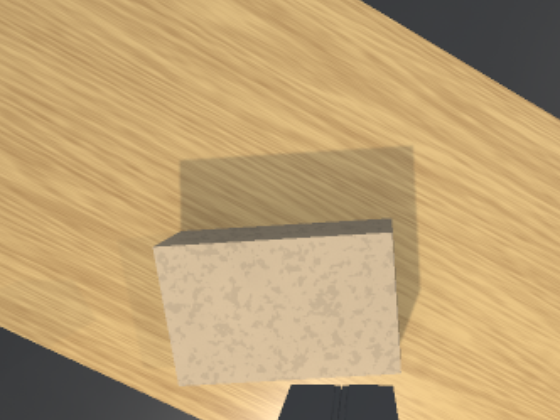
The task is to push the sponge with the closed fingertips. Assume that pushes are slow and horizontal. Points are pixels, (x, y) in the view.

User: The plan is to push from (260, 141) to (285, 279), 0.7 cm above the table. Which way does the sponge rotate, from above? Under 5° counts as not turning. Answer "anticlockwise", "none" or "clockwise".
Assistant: none
